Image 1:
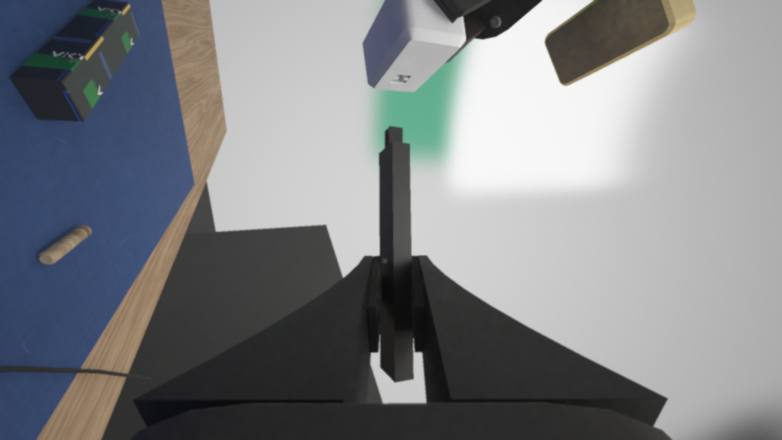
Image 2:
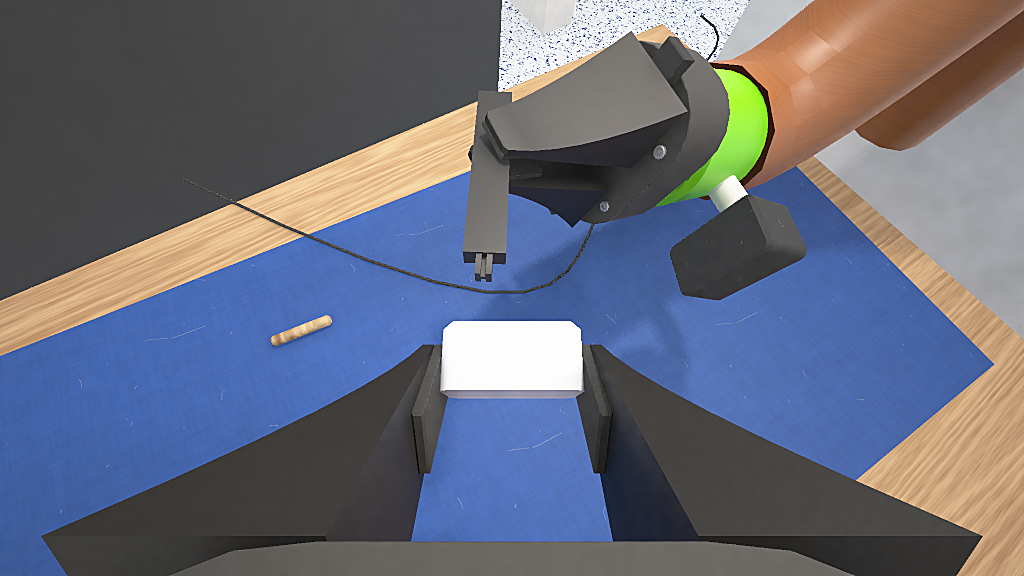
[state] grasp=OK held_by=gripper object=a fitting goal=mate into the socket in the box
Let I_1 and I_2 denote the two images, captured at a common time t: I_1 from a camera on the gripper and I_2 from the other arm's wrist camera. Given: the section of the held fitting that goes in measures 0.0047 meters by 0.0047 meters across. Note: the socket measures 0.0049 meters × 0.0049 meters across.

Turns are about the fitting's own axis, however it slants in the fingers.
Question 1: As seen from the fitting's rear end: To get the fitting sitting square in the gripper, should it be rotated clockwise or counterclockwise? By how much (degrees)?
23 degrees counterclockwise
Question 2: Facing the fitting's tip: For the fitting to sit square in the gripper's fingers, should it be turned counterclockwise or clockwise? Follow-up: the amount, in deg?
23 degrees clockwise
